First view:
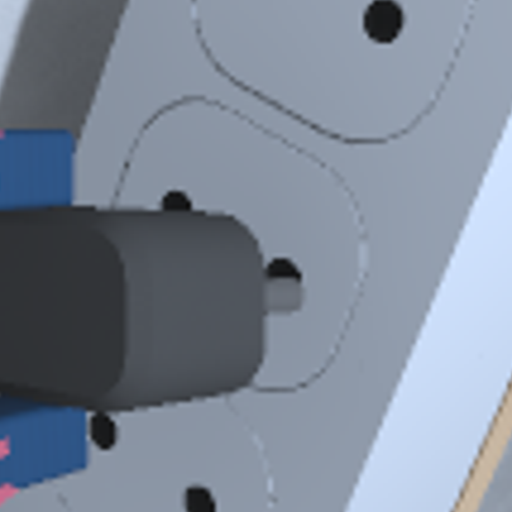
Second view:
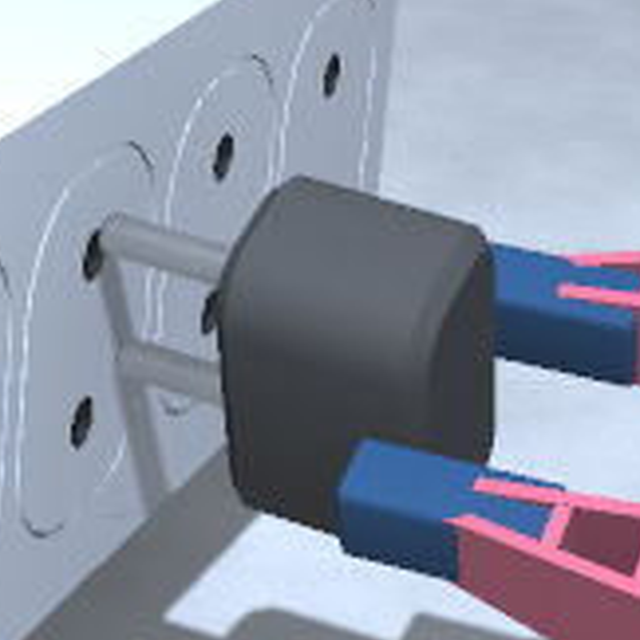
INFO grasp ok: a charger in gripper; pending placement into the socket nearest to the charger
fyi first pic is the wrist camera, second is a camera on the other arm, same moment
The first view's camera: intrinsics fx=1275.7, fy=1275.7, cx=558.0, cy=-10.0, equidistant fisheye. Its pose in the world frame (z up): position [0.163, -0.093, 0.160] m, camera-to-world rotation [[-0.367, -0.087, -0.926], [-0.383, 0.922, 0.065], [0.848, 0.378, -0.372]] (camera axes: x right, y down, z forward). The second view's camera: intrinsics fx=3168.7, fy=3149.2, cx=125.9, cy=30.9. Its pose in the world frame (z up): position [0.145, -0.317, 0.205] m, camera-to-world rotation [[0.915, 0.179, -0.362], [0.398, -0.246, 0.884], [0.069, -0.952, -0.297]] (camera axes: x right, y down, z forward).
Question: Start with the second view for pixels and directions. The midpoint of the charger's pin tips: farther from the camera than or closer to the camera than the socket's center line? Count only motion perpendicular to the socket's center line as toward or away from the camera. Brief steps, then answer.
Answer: The second view: tip at [114, 294], socket at [88, 339]
The first view: tip at [233, 290], socket at [227, 244]
Let g be the gap along the axis, d the offset away from the second view's camera, and s the offset downward in the second view
s ≈ -5.3 mm
In the second view it looks 1.6 mm out along the axis: 0.94 g + 0.35 d = 1.6
In the first view it looks 6.0 mm across the axis (down is positive): 0.52 d - 0.85 s = 6.0
Solving: g = 0.6 mm, d = 2.9 mm
Final answer: farther

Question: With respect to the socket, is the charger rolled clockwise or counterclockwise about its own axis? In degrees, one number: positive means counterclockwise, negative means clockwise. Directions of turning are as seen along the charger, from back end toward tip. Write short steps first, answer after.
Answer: Across its tip, its midline runs from [105, 307] to [123, 280]
Matched to the socket, that would run from [105, 300] to [123, 288]
So it's rolled about 26° counterclockwise
Final answer: 26

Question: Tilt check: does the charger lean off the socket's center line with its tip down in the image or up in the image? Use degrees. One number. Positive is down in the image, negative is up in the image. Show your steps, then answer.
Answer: Tip at [114, 294]
30 mm back along its center line: [376, 375]
If it were straight, that would be at [383, 355]
The difference has a component of 21.1 px down in the image
At about 9.82 px/mm, that's 21.1 / 9.82 = 2.1 mm
Its back end leans asin(2.1 / 30) = 4° that way, so its tip points up in the image
Final answer: -4

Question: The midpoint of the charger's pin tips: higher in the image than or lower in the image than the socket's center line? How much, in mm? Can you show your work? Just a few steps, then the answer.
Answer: Tip at [114, 294], socket at [88, 339]
Gap along the axis ≈ 0.6 mm
Pushed straight in, it lands at [109, 292]
Its miss has a component of 50.2 px up in the image
Scale that way ≈ 9.54 px/mm
Offset = 50.2 / 9.54 = 5.3 mm
Final answer: higher, 5.3 mm
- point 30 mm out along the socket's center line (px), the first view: [71, 265]
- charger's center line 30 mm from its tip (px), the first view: [71, 300]
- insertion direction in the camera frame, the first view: [0.37, 0.09, 0.93]
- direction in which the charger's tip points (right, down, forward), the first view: [0.40, 0.15, 0.91]
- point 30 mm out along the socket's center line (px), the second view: [359, 403]
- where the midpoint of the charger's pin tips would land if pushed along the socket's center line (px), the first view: [236, 289]

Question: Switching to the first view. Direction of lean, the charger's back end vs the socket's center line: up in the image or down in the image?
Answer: up

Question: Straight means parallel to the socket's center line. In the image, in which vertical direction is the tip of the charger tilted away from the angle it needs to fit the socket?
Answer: Down
